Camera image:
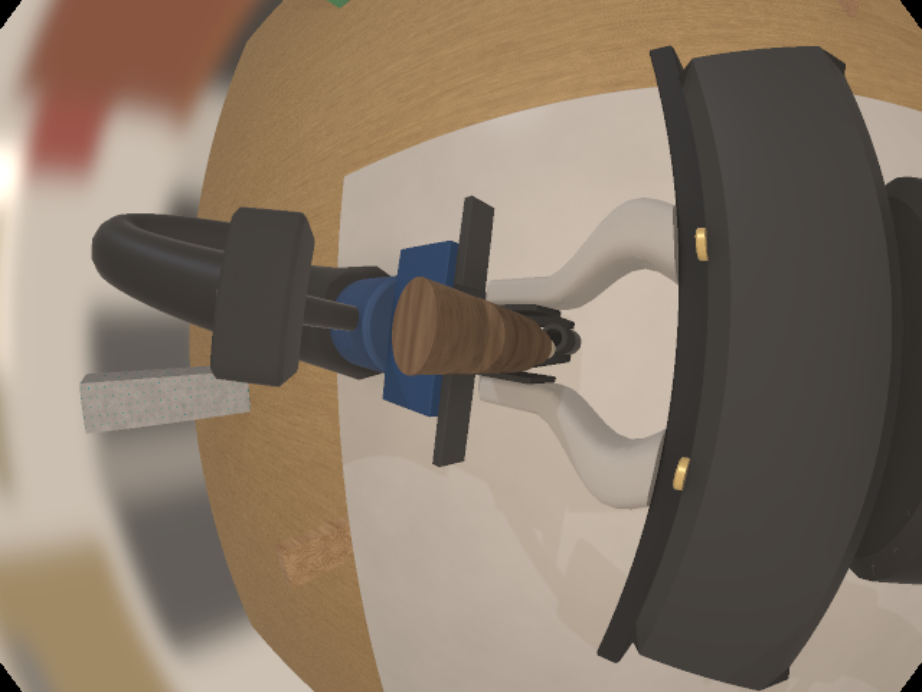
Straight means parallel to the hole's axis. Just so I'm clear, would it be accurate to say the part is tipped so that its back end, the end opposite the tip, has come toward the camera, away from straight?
Yes

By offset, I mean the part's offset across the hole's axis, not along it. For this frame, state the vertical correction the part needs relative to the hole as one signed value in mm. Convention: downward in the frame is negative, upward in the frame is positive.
+3.9 mm

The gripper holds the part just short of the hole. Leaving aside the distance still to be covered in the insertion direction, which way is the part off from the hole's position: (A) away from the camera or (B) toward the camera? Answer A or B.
B

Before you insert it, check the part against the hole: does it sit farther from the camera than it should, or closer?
Closer
